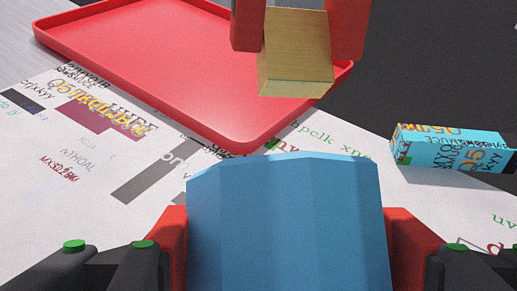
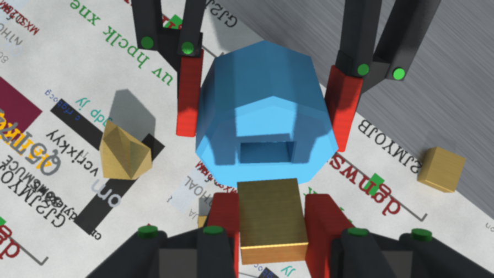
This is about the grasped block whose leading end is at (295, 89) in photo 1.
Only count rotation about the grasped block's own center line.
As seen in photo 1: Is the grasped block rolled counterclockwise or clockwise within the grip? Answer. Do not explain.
Clockwise
